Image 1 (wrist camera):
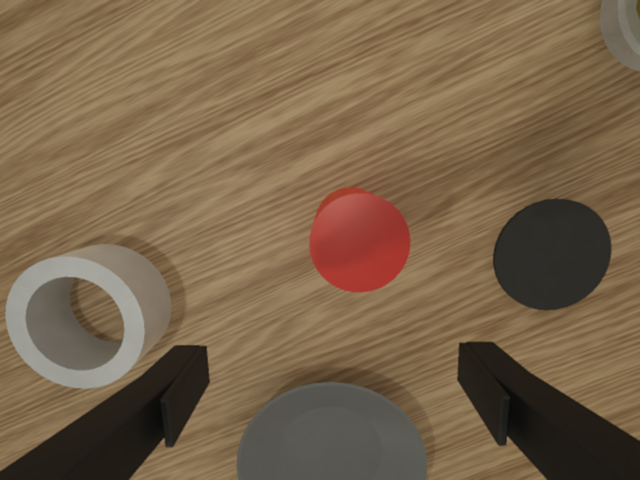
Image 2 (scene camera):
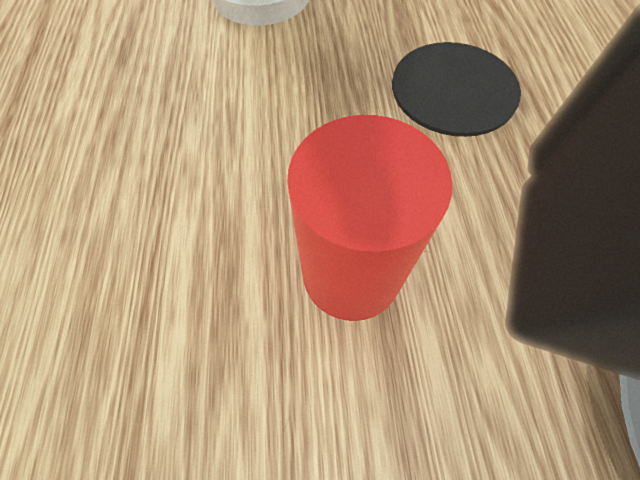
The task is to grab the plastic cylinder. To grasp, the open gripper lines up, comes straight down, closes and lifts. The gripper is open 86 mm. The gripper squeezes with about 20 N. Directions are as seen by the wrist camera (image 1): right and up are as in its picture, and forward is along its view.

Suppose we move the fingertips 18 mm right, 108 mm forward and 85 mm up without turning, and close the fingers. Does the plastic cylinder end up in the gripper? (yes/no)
no
